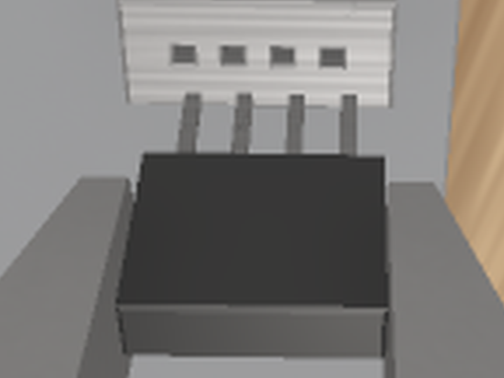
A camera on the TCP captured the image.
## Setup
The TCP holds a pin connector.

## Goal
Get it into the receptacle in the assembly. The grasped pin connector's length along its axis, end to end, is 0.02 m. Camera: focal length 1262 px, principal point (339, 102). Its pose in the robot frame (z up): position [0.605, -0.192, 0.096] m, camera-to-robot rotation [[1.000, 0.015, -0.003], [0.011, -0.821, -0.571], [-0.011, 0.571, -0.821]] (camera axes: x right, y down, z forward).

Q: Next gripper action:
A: Swing the pin connector's tail end 6° nearer to the camera, pivoting on its tip. Move the pin connector 1 mm to the left. Then slide it straight in.

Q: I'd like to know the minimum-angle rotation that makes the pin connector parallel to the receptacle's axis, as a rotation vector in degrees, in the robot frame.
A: [-7, 0, 0]

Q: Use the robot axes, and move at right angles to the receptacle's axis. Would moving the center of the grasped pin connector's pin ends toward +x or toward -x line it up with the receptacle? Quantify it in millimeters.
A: -x, 1 mm
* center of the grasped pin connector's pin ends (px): (270, 99)
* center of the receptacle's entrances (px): (257, 57)
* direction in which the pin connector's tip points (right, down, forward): [0.01, -0.66, 0.75]
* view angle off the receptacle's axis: 33°
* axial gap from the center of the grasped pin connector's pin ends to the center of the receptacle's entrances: 4 mm
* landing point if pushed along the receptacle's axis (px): (274, 63)
